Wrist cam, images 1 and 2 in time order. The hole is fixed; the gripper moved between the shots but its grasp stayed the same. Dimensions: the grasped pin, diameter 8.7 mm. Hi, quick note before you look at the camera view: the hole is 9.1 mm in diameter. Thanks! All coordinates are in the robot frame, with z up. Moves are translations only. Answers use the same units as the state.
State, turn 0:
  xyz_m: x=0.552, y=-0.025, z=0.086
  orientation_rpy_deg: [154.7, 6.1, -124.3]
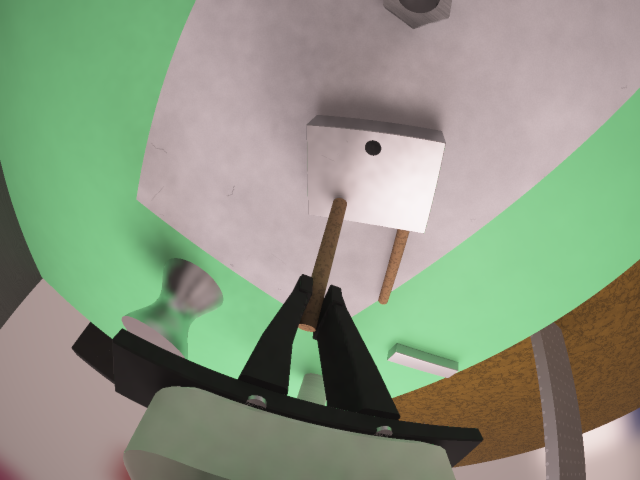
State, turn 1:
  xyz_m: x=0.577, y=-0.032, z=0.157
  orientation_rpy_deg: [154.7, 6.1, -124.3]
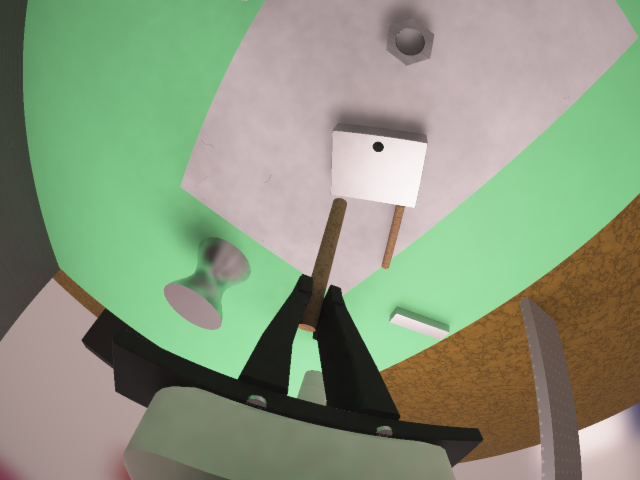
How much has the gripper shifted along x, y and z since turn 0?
x=0.025, y=-0.007, z=0.071
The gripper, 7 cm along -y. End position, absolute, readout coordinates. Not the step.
x=0.577, y=-0.102, z=0.157
